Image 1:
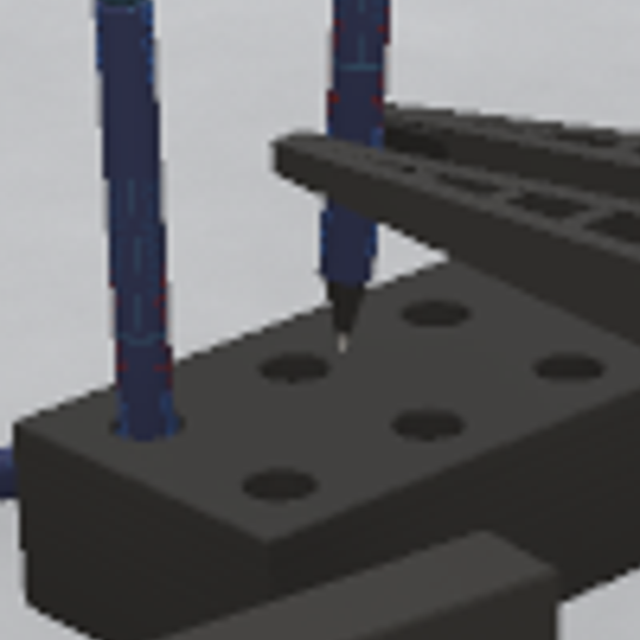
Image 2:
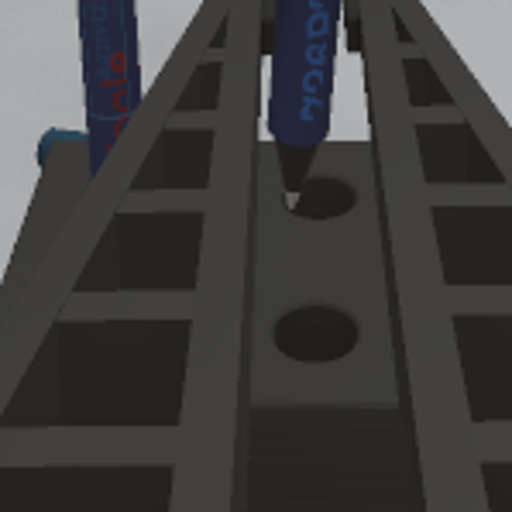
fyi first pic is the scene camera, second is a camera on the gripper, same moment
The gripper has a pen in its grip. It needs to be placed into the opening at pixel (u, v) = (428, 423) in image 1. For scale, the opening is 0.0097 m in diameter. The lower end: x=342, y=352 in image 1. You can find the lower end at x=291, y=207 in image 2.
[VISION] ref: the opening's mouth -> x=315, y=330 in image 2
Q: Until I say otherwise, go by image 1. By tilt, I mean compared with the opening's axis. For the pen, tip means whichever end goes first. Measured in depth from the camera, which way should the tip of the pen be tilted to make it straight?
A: Away from the camera
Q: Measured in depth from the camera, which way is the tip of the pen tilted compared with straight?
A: Toward the camera
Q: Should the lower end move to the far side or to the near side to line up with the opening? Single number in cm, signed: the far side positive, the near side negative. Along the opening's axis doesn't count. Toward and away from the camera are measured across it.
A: -0.79
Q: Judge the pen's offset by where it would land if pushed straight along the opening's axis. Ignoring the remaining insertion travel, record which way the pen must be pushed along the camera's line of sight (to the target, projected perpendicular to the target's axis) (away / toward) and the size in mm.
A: Toward, 7.9 mm
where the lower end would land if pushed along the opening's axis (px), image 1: x=343, y=401
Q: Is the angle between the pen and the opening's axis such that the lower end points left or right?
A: left
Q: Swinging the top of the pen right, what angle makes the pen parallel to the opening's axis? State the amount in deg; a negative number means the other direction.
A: -5
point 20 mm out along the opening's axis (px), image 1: x=425, y=282
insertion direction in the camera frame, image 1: [0.01, 0.84, 0.54]
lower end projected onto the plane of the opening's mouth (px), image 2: x=293, y=257
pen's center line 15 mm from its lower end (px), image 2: x=300, y=96
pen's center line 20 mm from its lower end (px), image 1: x=350, y=206
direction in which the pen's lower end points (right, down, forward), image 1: [-0.07, 0.88, 0.47]
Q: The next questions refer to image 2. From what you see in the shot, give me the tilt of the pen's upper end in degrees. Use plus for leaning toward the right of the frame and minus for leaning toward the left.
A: 6°
